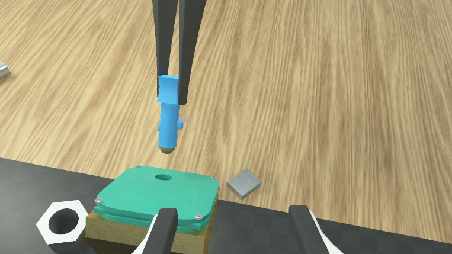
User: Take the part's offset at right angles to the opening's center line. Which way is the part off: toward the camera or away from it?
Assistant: Away from the camera, 4.4 mm.
